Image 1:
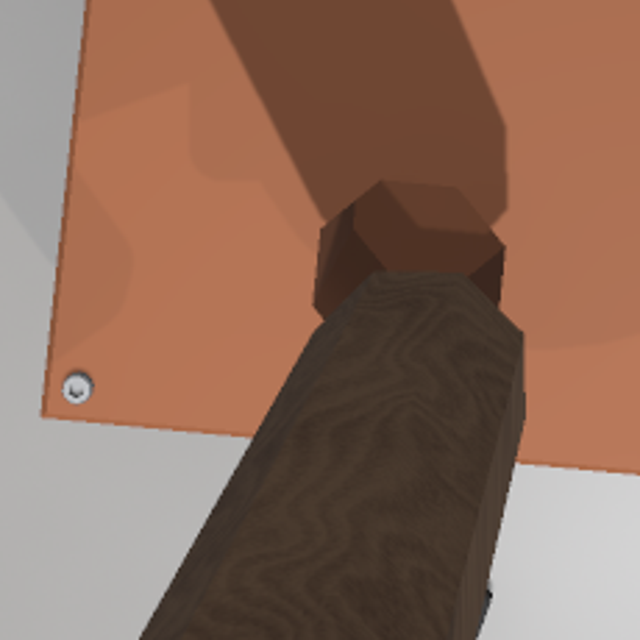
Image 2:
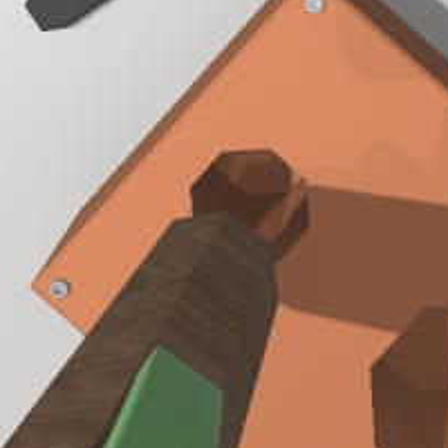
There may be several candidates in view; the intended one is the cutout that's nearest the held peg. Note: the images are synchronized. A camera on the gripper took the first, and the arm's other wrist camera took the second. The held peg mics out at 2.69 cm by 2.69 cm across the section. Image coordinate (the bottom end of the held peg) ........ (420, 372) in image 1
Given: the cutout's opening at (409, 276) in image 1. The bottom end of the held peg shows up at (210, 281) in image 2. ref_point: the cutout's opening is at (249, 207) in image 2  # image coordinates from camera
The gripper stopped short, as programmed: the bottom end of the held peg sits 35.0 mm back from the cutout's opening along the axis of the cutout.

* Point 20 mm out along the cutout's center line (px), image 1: (395, 315)
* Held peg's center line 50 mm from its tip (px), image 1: (336, 588)
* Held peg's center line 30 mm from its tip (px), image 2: (183, 335)
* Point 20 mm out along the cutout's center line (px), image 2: (241, 241)
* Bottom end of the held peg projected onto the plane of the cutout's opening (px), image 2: (228, 216)
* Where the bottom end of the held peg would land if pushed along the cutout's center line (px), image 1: (440, 295)
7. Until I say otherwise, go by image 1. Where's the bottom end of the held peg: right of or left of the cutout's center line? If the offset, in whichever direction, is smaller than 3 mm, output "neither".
Right
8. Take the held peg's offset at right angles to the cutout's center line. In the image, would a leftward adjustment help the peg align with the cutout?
Yes
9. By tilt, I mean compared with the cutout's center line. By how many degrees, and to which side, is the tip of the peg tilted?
3° to the right
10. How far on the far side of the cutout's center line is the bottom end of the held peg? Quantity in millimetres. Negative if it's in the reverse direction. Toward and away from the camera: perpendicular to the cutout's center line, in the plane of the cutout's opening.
+1.3
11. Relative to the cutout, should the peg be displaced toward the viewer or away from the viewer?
Toward the viewer
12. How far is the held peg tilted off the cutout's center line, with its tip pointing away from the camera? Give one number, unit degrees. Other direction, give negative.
-7
